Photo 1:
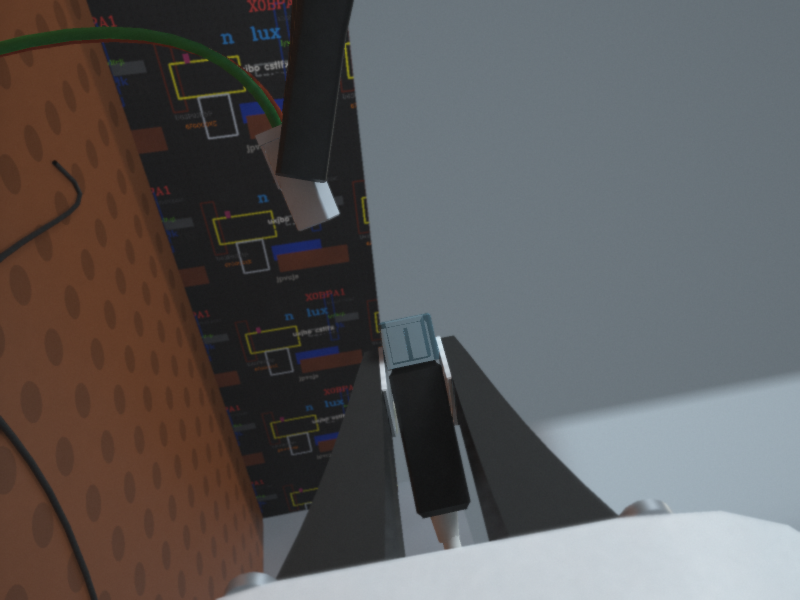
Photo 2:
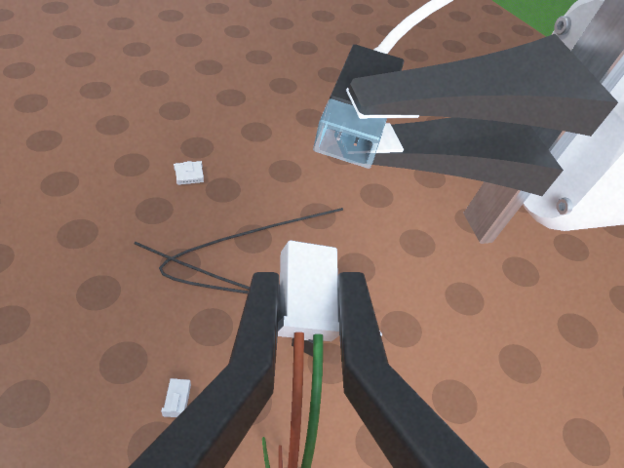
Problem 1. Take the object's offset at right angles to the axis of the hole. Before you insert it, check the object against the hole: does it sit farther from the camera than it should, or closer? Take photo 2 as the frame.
Farther
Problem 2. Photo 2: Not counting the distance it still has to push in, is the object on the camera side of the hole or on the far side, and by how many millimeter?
On the far side, 12 mm.
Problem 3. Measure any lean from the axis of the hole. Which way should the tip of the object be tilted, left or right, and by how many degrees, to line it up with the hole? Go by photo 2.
Right, 18.0 degrees
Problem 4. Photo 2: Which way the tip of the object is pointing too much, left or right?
It points too much to the left.
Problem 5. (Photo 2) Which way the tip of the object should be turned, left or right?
It should be turned to the right.
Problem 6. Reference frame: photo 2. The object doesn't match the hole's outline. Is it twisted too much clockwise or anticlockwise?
clockwise
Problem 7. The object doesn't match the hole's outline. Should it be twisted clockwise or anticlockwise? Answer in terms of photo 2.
anticlockwise
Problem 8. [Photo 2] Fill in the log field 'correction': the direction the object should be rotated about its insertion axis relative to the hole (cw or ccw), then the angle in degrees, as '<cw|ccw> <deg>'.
ccw 11.7
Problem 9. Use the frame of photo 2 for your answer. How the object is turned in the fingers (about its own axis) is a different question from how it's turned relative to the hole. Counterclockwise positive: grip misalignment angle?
-19.4°
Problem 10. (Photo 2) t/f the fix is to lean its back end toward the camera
true
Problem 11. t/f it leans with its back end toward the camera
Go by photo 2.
false
